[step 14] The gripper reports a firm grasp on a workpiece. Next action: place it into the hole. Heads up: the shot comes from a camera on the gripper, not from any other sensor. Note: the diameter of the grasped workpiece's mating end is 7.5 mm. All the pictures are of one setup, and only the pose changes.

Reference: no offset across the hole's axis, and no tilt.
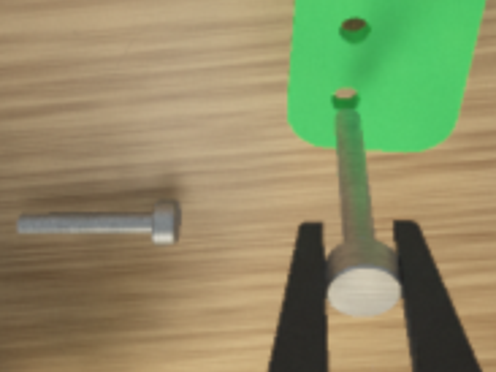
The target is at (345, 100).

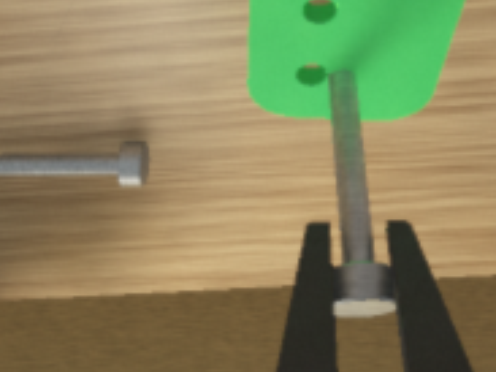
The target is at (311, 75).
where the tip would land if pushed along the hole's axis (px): (341, 74)

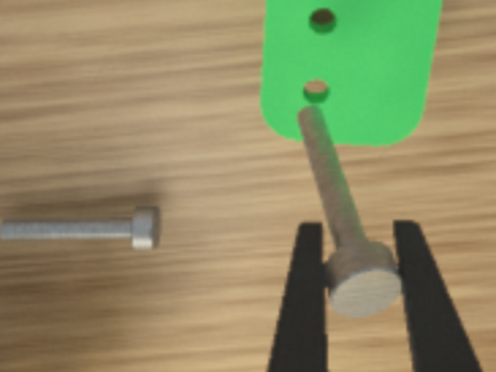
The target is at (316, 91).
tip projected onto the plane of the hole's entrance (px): (308, 81)

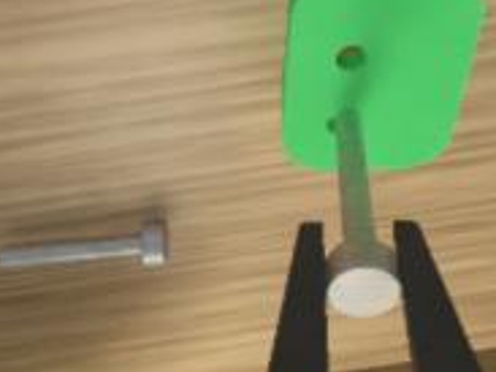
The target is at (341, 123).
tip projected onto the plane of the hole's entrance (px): (345, 111)

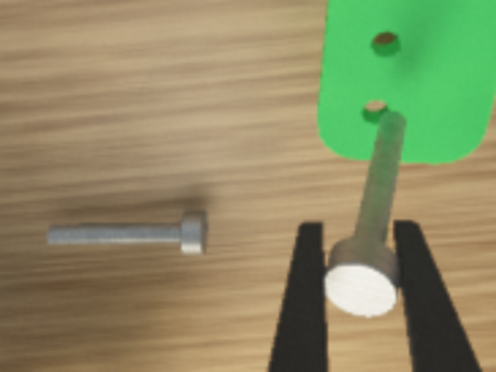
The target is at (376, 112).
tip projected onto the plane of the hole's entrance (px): (389, 99)

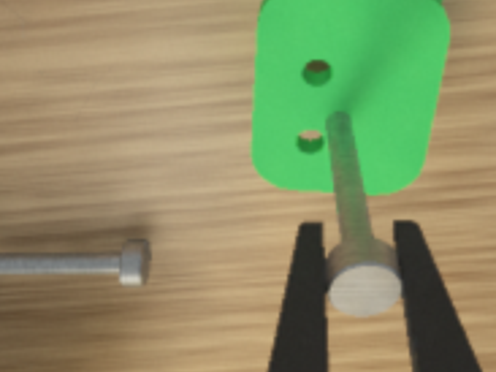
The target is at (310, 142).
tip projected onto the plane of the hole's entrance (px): (338, 120)

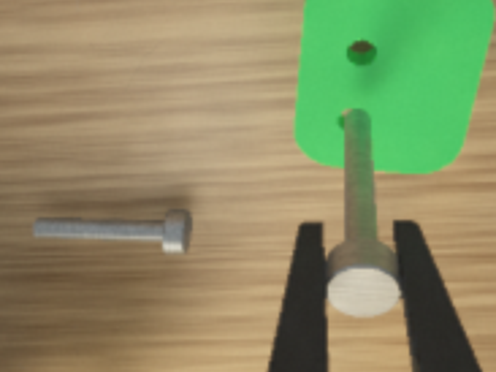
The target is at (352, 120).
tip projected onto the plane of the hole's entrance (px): (356, 103)

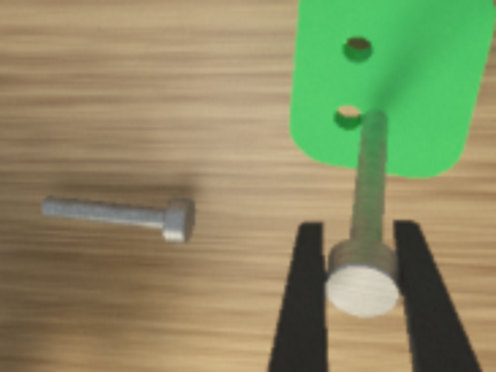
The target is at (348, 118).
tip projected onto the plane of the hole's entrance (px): (376, 112)
